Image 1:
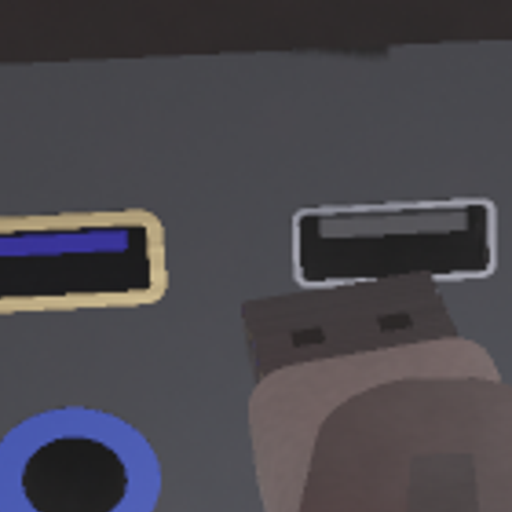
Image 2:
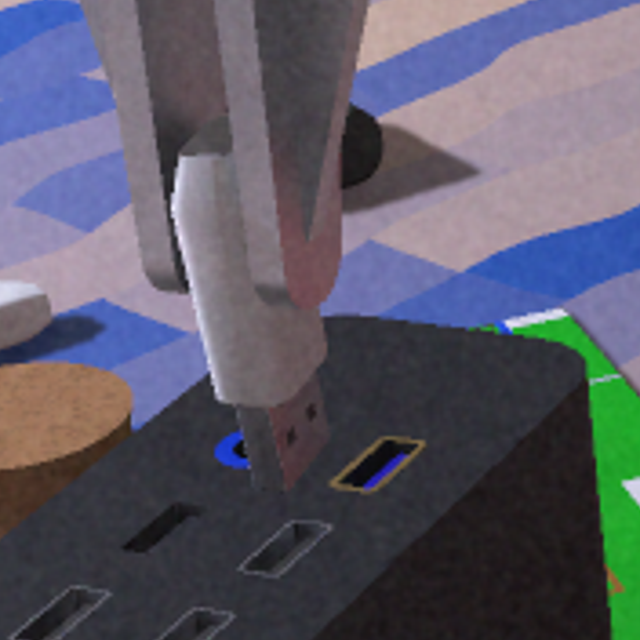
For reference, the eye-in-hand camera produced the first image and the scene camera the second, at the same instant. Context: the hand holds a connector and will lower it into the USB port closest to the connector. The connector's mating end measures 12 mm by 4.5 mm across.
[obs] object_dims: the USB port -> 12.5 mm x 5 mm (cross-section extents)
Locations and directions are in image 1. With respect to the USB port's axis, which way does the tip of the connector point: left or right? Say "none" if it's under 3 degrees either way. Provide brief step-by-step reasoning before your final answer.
Tip at [339, 315]
10 mm back along its center line: [367, 399]
If it were straight, that would be at [349, 399]
The difference has a component of 18.1 px right
At about 17.19 px/mm, that's 18.1 / 17.19 = 1.1 mm
Its rear end leans asin(1.1 / 10) = 6° that way, so its tip points left
=> Left

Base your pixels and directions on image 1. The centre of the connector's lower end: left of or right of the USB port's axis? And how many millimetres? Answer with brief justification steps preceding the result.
Tip at [339, 315], USB port at [394, 243]
Gap along the axis ≈ 8.9 mm
Pushed straight in, it lands at [331, 248]
Its miss has a component of 63.7 px left
Scale that way ≈ 15.24 px/mm
Offset = 63.7 / 15.24 = 4.2 mm
=> Left, 4.2 mm

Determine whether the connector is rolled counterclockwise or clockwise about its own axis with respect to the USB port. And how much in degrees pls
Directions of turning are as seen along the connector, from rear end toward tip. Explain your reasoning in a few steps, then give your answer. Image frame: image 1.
Across its tip, its midline runs from [243, 331] to [433, 298]
Matched to the USB port, that would run from [243, 325] to [433, 304]
So it's rolled about 4° counterclockwise
=> Counterclockwise, 4 degrees

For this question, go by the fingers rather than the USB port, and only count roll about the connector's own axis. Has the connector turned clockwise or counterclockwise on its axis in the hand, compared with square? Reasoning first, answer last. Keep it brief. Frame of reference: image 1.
Across its tip, its midline runs from [243, 331] to [433, 298]
Square in the fingers, that would run from [243, 325] to [433, 304]
So it's rolled about 4° counterclockwise
=> Counterclockwise

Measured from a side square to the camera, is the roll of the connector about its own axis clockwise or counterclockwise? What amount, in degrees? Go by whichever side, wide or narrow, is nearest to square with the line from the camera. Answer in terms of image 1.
Clockwise, 11 degrees
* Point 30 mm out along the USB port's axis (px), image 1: [439, 500]
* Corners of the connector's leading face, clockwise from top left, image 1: [239, 300], [430, 267], [436, 329], [247, 362]
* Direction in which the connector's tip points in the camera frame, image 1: [-0.21, -0.45, 0.87]
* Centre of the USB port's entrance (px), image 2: [285, 547]
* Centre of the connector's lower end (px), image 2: [293, 464]
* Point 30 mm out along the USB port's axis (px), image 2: [250, 314]
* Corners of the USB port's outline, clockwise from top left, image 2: [240, 569], [294, 520], [330, 526], [276, 575]
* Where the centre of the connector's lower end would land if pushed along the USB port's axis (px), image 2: [303, 531]

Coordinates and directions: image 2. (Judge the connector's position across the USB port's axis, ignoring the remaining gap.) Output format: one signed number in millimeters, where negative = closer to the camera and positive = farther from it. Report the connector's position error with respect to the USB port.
3.5

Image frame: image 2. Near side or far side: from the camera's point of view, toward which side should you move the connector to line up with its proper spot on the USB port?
Near side
